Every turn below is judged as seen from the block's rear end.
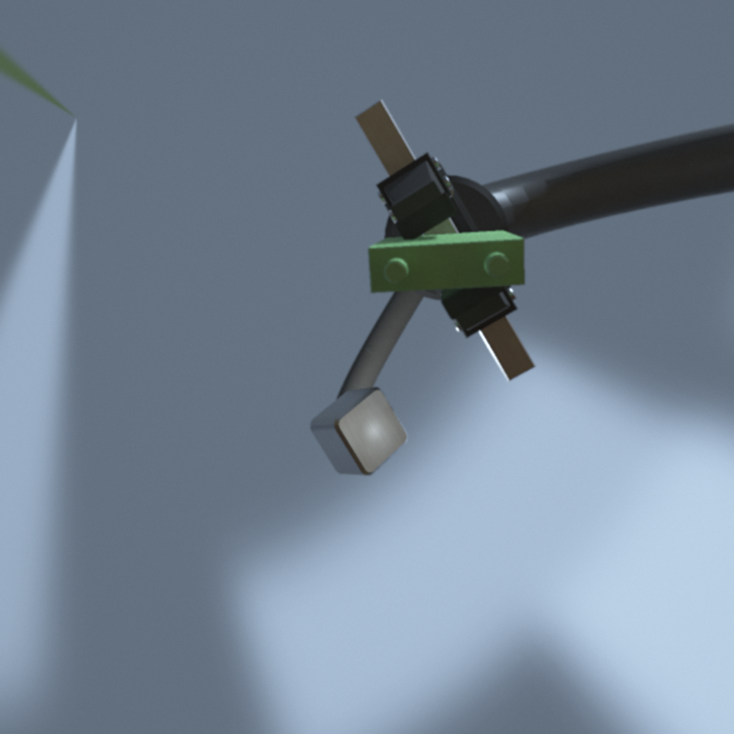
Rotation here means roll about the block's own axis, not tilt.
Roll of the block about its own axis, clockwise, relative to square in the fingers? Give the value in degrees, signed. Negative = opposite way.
-28
